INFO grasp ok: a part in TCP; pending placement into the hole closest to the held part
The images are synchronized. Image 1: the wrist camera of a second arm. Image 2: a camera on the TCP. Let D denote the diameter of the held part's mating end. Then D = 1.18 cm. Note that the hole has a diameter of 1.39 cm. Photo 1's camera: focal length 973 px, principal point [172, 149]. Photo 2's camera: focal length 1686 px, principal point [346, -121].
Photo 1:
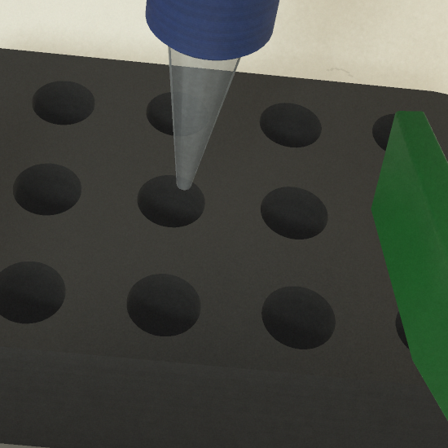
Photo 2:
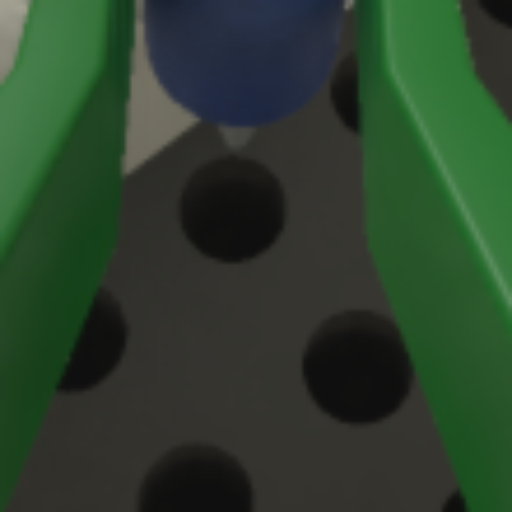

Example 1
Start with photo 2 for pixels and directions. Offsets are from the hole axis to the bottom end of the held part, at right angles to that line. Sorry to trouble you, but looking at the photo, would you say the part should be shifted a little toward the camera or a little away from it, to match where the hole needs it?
away
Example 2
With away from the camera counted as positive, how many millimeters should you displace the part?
1.5 mm
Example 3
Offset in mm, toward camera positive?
1.5 mm
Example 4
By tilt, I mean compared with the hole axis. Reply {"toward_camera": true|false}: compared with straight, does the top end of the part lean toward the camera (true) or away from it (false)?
{"toward_camera": true}
